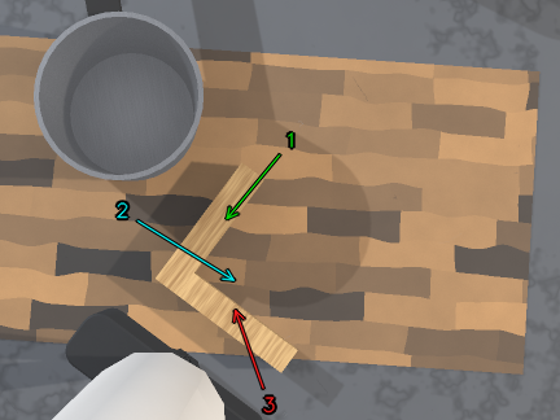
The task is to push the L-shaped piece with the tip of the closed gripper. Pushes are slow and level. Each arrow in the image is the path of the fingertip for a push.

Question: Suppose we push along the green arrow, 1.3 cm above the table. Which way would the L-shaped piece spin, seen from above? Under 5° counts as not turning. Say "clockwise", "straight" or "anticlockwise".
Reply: anticlockwise
